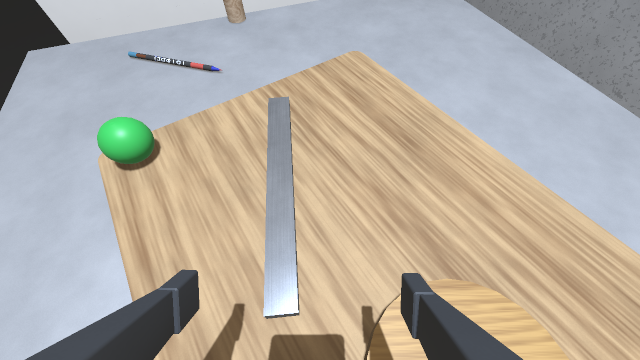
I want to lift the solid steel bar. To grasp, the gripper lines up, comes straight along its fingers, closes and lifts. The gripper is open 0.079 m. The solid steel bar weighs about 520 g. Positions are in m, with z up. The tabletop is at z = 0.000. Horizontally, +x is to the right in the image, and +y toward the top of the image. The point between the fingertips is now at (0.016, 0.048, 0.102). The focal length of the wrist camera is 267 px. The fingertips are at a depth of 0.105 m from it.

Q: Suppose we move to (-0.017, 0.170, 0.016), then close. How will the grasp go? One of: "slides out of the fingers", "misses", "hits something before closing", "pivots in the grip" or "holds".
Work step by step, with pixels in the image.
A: Open fingertips: (233, 169) and (319, 169)
Their height above the table: 0.016 m
Way in: clear.
The fingers overlap it by 0.002 m from their tips.
Width at the pads: 0.023 m
Once gripped, the pads press on it about 10° from head-on.
Weight: about 520 g
Center of mass: (280, 181)
The pads can hold that.
Answer: holds
